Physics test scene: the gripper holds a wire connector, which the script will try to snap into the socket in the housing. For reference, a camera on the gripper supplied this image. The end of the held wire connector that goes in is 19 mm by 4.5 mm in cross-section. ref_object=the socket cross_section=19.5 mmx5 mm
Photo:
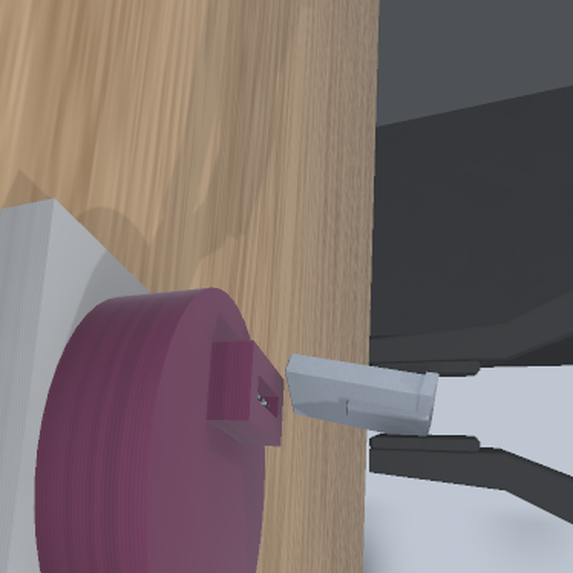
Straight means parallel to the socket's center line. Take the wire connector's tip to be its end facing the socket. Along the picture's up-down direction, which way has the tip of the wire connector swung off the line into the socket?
Upward
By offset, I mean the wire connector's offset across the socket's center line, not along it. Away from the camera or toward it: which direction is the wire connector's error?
Away from the camera.
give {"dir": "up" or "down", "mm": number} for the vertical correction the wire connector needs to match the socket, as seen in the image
{"dir": "down", "mm": 2.8}
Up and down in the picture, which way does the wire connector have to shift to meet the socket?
Down
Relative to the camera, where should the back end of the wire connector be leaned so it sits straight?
Away from the camera
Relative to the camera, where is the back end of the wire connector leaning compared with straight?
Toward the camera
